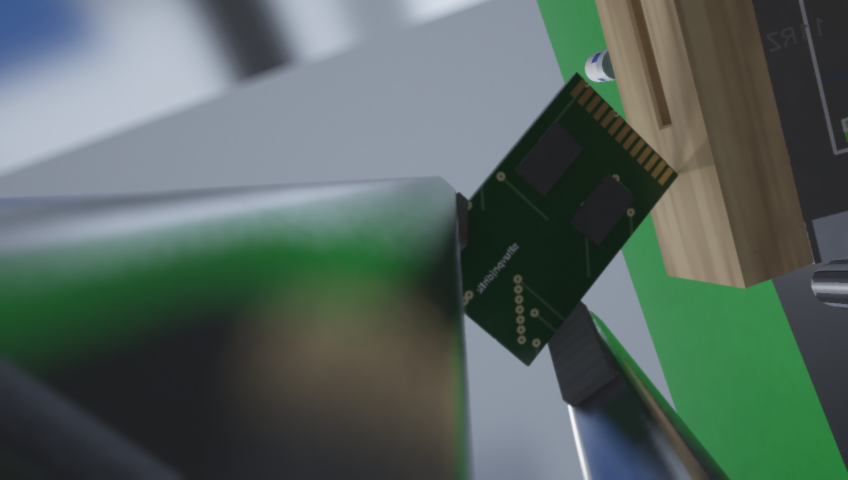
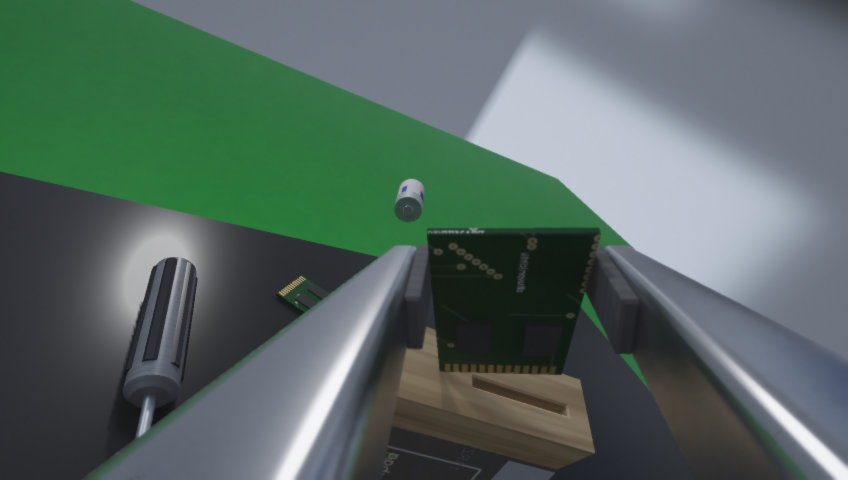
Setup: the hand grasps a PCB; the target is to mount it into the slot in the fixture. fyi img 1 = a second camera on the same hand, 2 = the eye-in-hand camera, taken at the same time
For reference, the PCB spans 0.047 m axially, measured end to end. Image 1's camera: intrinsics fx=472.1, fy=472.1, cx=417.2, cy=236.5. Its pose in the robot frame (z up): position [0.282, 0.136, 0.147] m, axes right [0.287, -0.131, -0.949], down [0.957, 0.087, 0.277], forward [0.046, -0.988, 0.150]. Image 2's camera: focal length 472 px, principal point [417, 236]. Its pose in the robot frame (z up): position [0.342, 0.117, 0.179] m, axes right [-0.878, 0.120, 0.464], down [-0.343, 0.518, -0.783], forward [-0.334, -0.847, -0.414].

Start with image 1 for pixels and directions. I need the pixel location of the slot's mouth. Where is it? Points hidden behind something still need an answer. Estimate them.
[645, 49]
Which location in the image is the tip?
[626, 125]
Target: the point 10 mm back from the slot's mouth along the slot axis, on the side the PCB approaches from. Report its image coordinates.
[598, 63]
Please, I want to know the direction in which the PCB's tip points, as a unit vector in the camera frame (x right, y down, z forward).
[0.64, -0.77, 0.08]
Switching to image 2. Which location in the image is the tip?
[499, 370]
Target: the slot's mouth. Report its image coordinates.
[522, 396]
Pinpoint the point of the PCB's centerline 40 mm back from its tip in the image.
[509, 257]
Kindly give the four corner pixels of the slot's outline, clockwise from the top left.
[473, 376], [566, 406], [568, 415], [474, 386]
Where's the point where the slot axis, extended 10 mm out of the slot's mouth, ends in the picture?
[548, 380]
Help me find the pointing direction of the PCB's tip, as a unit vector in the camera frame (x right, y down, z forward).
[0.08, 0.70, 0.71]
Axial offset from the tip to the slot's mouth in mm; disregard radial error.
7.6 mm
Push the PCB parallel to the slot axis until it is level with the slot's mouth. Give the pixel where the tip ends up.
[481, 383]
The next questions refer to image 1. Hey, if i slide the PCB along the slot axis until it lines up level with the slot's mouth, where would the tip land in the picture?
[662, 114]
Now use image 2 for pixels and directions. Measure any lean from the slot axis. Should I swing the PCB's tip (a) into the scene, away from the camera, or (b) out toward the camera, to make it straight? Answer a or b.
b
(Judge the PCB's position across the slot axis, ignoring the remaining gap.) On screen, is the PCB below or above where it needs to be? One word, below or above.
above
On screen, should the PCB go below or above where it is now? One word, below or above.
below
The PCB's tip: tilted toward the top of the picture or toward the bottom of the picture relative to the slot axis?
down
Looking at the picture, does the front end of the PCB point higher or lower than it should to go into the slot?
lower
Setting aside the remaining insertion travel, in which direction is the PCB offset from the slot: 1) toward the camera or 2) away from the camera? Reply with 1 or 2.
1
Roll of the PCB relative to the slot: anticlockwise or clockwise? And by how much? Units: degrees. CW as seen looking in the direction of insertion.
clockwise, 1 degree
